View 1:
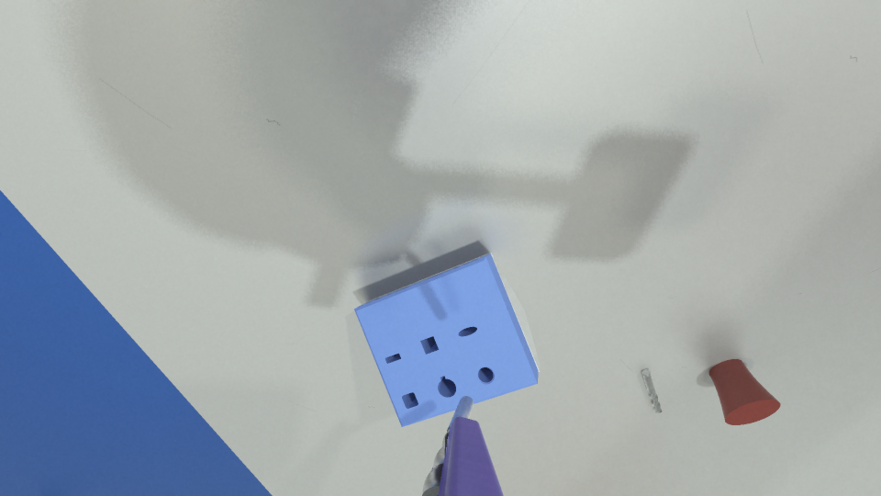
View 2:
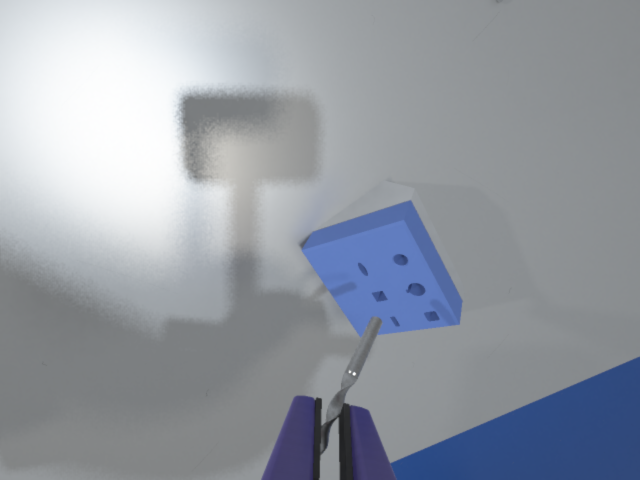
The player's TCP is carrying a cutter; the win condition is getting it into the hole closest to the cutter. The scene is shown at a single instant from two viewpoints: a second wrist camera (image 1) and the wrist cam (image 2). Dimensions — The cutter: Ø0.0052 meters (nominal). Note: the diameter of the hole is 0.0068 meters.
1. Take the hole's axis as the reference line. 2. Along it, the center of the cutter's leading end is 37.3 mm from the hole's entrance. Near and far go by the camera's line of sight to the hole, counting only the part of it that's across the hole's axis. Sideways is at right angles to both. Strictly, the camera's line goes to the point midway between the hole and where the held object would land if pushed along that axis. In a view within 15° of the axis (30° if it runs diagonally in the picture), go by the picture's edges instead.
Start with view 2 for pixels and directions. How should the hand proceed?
Swing the cutter's rear end 5.1° right, pivoting on its leading end. Move the cutter 1.9 mm right and 2.6 mm closer to the camera. Then push it straight in.
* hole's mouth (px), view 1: [485, 375]
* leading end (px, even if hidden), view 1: [466, 402]
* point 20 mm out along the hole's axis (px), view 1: [478, 392]
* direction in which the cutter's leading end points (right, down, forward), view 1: [0.18, 0.00, 0.98]
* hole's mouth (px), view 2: [400, 260]
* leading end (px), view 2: [376, 320]
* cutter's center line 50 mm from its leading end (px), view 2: [326, 427]
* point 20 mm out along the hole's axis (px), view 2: [391, 289]
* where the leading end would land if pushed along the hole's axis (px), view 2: [395, 263]
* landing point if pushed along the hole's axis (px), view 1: [481, 369]
